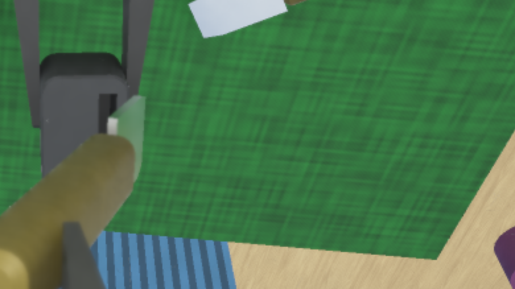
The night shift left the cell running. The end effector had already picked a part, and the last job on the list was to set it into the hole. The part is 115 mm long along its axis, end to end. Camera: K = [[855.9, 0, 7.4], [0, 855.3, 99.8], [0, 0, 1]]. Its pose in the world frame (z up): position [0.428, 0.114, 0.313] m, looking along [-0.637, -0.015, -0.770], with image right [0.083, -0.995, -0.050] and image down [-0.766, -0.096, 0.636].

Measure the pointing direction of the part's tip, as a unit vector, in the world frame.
[-0.41, -0.34, -0.84]

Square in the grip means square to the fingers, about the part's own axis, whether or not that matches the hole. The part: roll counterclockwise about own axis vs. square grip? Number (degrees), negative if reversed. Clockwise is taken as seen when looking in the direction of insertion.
-1.4

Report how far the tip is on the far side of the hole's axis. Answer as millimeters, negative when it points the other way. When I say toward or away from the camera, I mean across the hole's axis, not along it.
-8

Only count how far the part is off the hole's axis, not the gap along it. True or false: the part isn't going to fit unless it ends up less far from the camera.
False

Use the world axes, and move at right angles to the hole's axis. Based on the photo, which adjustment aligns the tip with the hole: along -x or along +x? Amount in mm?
10 mm -x

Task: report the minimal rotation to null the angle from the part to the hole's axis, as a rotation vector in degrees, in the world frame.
[19, -6, -7]

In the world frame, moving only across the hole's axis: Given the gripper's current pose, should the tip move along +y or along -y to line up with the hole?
+y

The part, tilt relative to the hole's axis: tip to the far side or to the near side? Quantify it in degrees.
13.8 deg to the far side

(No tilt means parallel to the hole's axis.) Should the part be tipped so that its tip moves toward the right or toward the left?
Its tip should move toward the left.

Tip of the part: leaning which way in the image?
Right
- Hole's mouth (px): (107, 133)
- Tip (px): (141, 130)
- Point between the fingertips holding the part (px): (11, 251)
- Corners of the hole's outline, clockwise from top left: (98, 93), (117, 93), (115, 171), (97, 172)
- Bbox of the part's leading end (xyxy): [137, 96, 145, 165]
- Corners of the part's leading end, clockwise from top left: (141, 96), (145, 96), (141, 165), (137, 164)
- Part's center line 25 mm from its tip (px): (120, 153)
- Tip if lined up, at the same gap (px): (115, 165)
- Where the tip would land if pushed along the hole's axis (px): (131, 101)
